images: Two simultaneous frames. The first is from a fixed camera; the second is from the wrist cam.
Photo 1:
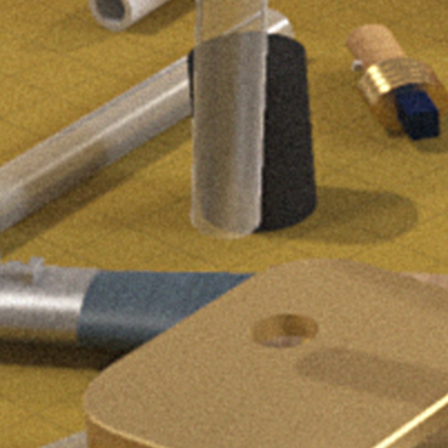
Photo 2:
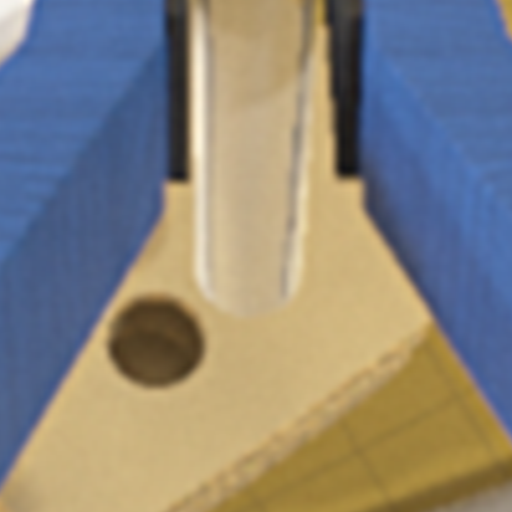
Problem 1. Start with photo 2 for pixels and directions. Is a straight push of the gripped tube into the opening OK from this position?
Not yet. Swing the gripped tube's tail end 4 degrees right and 11 degrees down in the image, pivoting on its tip. Shift the gripped tube 7.8 mm left and 2.6 mm down in the image. Then push it straight in.
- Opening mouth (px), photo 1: (283, 330)
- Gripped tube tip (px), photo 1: (225, 218)
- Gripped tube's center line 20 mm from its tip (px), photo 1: (228, 104)
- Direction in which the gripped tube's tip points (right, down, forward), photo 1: [-0.11, 0.77, 0.63]
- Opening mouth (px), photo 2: (156, 340)
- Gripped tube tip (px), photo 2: (248, 271)
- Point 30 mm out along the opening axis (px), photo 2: (171, 276)
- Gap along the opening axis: 21.5 mm
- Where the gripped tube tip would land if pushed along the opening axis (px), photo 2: (232, 317)
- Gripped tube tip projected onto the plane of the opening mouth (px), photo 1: (237, 348)

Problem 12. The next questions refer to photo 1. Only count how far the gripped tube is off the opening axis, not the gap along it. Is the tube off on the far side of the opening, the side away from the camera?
No

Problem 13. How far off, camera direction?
4.1 mm too close to the camera.
